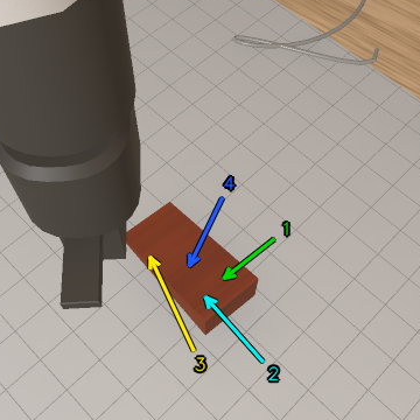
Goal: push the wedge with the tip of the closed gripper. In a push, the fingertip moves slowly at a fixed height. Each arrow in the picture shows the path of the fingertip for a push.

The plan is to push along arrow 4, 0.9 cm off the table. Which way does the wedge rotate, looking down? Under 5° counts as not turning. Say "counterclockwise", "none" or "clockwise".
counterclockwise
